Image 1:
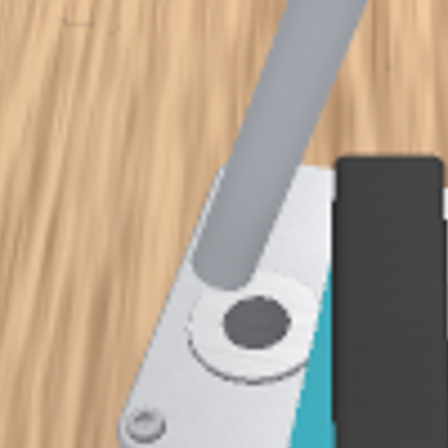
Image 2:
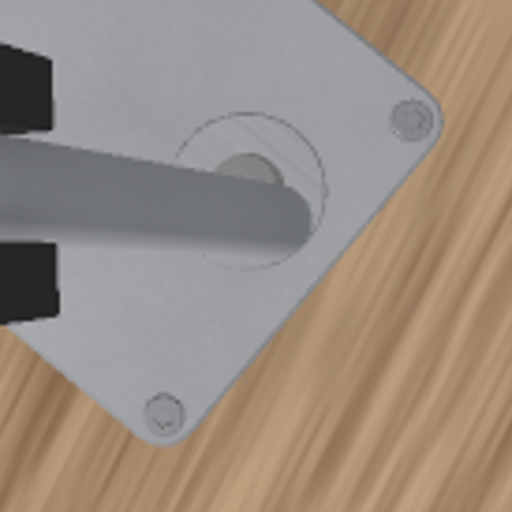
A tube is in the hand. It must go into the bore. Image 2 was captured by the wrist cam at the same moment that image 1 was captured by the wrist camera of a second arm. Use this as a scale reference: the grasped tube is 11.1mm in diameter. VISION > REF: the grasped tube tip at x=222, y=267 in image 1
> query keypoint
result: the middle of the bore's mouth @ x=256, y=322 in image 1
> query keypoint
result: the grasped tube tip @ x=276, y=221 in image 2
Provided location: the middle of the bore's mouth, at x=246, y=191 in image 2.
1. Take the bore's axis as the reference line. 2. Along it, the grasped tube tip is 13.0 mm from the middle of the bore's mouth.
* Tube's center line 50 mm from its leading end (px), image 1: x=309, y=47
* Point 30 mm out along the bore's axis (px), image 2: x=259, y=195
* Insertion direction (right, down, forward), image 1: [0.02, 0.64, 0.77]
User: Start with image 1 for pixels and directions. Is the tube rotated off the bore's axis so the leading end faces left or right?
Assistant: Left
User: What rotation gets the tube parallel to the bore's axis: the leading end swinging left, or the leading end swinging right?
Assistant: Right
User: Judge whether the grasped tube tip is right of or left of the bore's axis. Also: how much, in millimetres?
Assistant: Left, 4.8 mm
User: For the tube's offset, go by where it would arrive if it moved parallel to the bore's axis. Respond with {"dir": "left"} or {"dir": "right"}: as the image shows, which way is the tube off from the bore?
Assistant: {"dir": "left"}
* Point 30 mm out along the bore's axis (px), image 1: x=244, y=211
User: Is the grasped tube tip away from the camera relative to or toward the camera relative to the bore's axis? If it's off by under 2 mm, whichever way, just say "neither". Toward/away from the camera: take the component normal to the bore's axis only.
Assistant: Away
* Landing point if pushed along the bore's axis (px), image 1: x=228, y=313
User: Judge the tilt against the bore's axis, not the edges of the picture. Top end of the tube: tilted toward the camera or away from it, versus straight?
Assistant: Away
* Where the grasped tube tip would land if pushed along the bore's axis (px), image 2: x=270, y=218
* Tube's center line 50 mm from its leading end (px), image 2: x=164, y=208
